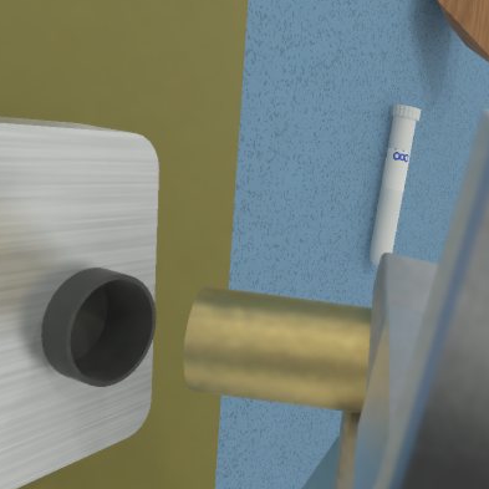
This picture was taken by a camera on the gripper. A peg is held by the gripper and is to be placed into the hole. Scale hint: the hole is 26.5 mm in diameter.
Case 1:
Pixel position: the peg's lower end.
[201, 338]
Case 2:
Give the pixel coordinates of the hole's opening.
[114, 331]
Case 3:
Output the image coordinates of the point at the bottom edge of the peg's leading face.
[193, 391]
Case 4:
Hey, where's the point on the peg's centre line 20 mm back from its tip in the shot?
[283, 349]
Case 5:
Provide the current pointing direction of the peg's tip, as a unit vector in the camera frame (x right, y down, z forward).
[-0.99, -0.13, 0.00]
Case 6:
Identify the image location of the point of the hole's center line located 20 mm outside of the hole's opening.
[177, 351]
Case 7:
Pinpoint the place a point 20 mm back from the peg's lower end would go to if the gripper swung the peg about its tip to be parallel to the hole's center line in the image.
[271, 360]
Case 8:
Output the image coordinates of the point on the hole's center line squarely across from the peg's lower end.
[191, 355]
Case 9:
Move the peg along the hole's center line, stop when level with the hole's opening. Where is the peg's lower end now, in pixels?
[124, 315]
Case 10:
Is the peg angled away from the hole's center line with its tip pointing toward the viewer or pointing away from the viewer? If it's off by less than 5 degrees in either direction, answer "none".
toward
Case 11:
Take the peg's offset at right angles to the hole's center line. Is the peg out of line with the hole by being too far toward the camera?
No
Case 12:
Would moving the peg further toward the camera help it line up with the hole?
Yes
